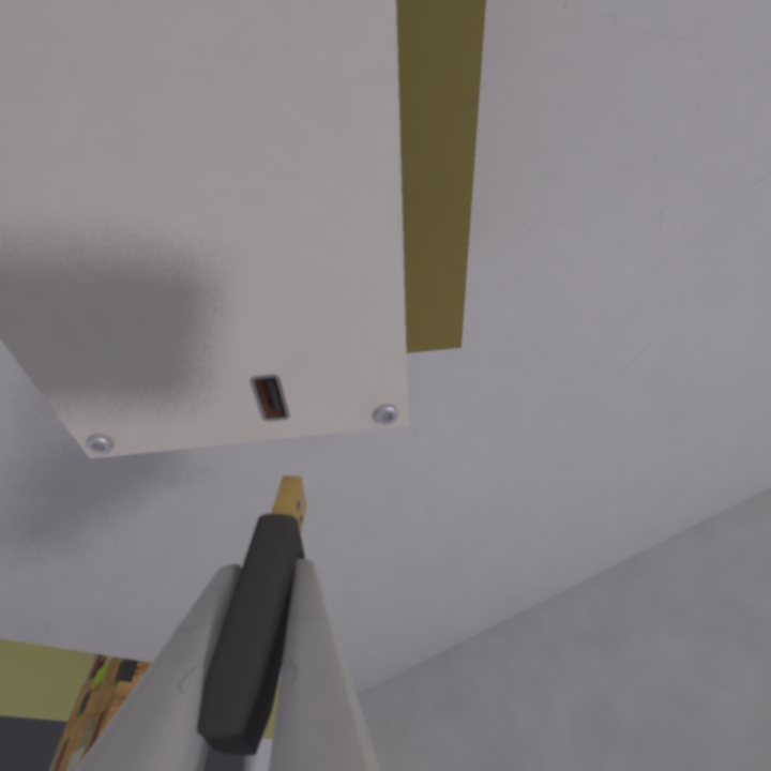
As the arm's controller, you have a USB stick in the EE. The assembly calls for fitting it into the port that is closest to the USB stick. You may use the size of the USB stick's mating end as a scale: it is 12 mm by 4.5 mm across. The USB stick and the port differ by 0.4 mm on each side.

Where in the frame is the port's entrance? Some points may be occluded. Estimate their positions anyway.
(270, 398)

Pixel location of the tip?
(295, 491)

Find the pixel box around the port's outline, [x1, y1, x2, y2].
[252, 377, 286, 419]

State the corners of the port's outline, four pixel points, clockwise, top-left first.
(252, 379), (275, 377), (286, 416), (265, 419)

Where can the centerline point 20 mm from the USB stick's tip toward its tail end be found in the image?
(273, 572)

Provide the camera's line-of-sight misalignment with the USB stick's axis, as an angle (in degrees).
54°

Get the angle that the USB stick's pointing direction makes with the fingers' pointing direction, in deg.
11°

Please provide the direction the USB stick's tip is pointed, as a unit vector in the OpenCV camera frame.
[0.05, -0.62, 0.78]

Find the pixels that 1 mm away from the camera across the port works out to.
3.1

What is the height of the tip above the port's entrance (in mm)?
14.6 mm

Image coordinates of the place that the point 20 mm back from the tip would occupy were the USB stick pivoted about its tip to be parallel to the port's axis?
(288, 572)

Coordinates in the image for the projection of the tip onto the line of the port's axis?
(262, 443)

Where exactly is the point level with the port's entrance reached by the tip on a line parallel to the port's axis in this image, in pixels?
(299, 446)

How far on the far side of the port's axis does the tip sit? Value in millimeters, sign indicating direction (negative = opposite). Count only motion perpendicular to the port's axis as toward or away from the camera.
15.6

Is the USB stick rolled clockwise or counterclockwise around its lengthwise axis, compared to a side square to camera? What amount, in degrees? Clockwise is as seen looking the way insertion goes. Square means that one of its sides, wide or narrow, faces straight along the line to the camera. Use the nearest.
counterclockwise, 16°

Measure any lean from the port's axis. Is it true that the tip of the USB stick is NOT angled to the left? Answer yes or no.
yes

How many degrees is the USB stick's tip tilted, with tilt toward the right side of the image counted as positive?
8°

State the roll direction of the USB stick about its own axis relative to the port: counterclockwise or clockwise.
clockwise

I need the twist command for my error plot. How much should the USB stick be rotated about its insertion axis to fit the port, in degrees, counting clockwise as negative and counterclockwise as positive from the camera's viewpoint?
4°

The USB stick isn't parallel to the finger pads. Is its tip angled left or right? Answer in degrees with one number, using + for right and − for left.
8

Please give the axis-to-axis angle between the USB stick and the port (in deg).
8°
